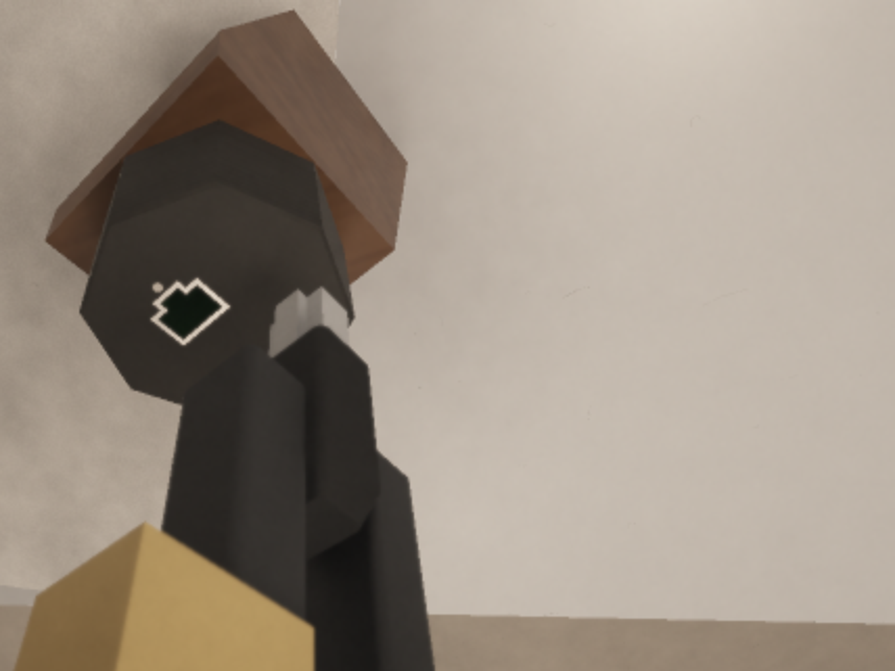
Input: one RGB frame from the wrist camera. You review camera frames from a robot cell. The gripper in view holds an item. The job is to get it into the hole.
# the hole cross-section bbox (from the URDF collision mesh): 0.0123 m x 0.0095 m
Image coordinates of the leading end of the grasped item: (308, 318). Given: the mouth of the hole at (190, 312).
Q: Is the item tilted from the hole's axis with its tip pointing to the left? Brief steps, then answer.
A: Tip at (308, 318)
30 mm back along its center line: (309, 436)
If it were straight, that would be at (319, 438)
The difference has a component of 9.8 px to the left
At about 6.97 px/mm, that's 9.8 / 6.97 = 1.4 mm
Its back end leans asin(1.4 / 30) = 3° that way, so its tip points to the right
=> No

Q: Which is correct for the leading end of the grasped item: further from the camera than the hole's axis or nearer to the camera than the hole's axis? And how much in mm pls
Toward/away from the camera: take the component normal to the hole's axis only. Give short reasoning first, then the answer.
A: Tip at (308, 318), hole at (190, 312)
Gap along the axis ≈ 26.9 mm
Pushed straight in, it lands at (301, 238)
Its miss has a component of 77.8 px nearer to the camera
Scale that way ≈ 4.38 px/mm
Offset = 77.8 / 4.38 = 17.8 mm
=> 17.8 mm nearer

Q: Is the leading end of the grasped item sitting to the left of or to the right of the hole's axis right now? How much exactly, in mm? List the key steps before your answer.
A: Tip at (308, 318), hole at (190, 312)
Gap along the axis ≈ 26.9 mm
Pushed straight in, it lands at (301, 238)
Its miss has a component of 110.2 px to the right
Scale that way ≈ 4.97 px/mm
Offset = 110.2 / 4.97 = 22.2 mm
=> 22.2 mm right

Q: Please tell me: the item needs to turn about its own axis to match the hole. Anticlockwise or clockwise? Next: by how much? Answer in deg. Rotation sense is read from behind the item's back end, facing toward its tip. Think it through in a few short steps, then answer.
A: Across its tip, its midline runs from (283, 337) to (334, 298)
Matched to the hole, that would run from (283, 337) to (334, 298)
So it's rolled about 0°
=> 0°
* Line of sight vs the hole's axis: 34°
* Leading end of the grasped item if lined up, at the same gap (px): (181, 395)
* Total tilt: 3°
